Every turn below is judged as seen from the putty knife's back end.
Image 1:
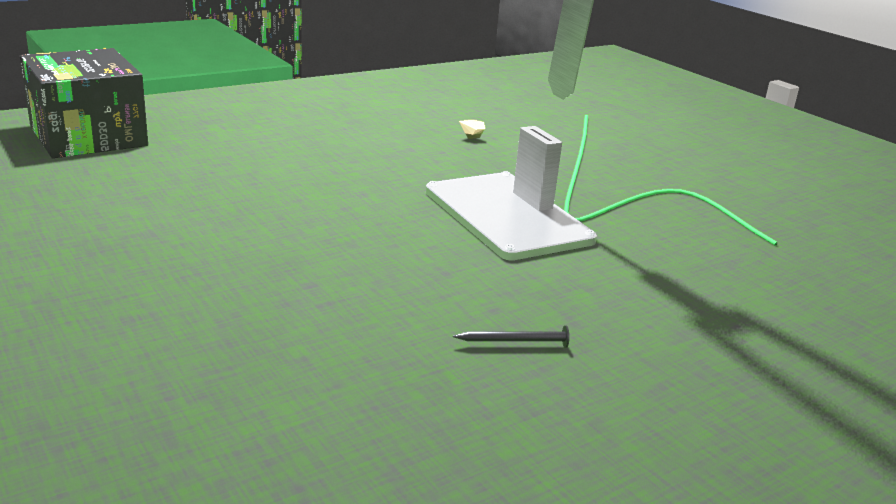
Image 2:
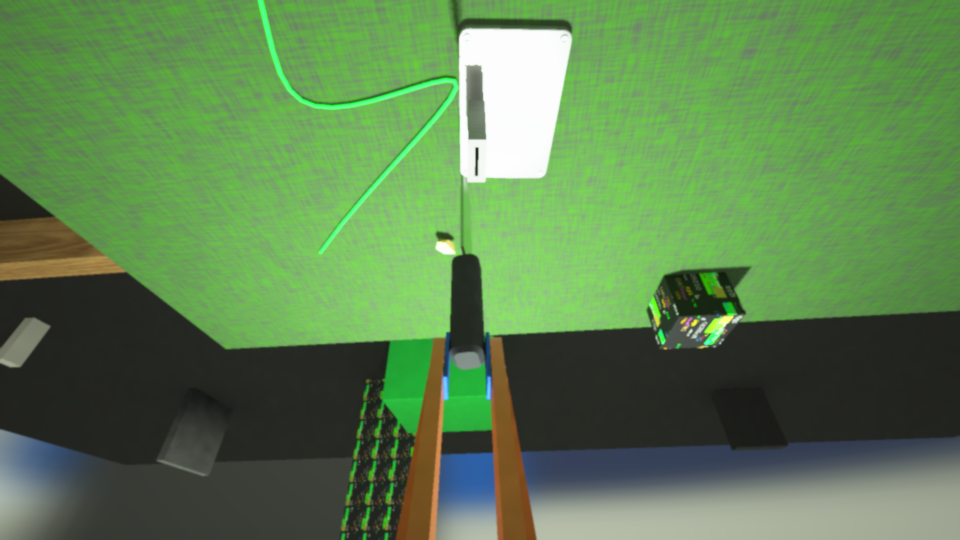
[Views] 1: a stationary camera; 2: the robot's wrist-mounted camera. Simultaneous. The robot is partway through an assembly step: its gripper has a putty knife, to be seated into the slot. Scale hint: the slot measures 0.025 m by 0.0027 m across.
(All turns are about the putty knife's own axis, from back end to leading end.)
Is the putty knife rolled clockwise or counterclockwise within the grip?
counterclockwise
